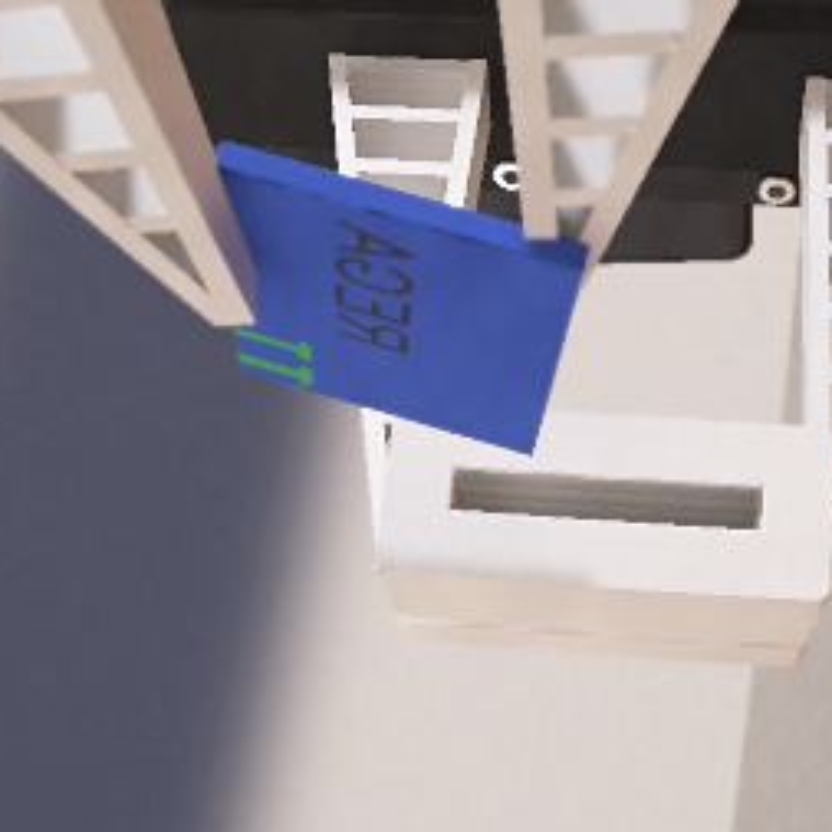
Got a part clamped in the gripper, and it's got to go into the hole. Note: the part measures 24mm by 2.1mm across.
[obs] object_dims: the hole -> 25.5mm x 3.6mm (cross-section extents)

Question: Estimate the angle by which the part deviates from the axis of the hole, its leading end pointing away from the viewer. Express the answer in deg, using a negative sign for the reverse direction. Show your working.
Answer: If it were straight, the part would be seen about 24° from end-on
It's seen about 22° from end-on
Its rear end leans 24 - 22 = 2° toward the viewer, so its leading end points away from the viewer
=> 2
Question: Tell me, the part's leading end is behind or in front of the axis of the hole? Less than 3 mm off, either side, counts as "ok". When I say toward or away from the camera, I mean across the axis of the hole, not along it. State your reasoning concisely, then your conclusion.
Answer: Leading end at (389, 402), hole at (607, 499)
Gap along the axis ≈ 8.9 mm
Pushed straight in, it lands at (402, 444)
Its miss has a component of 88.7 px away from the viewer
Scale that way ≈ 11.26 px/mm
Offset = 88.7 / 11.26 = 7.9 mm
=> Behind
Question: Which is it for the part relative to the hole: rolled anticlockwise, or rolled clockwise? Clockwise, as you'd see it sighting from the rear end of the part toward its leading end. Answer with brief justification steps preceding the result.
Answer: Across its leading end, its midline runs from (245, 360) to (535, 445)
Matched to the hole, that would run from (239, 383) to (540, 421)
So it's rolled about 10° clockwise
=> Clockwise
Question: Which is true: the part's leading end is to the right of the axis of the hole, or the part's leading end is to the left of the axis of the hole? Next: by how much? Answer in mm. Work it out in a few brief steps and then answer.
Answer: Leading end at (389, 402), hole at (607, 499)
Gap along the axis ≈ 8.9 mm
Pushed straight in, it lands at (402, 444)
Its miss has a component of 192.6 px to the left
Scale that way ≈ 12.1 px/mm
Offset = 192.6 / 12.1 = 15.9 mm
=> Left, 15.9 mm
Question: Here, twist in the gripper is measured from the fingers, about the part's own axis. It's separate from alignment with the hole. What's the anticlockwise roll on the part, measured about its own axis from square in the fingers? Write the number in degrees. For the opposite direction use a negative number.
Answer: -18
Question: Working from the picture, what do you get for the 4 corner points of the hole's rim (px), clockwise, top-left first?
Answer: (455, 467), (763, 488), (761, 529), (450, 508)
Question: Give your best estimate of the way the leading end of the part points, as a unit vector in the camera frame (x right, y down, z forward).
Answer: [-0.08, 0.44, 0.90]
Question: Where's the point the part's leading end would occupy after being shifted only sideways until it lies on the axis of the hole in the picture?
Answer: (606, 459)
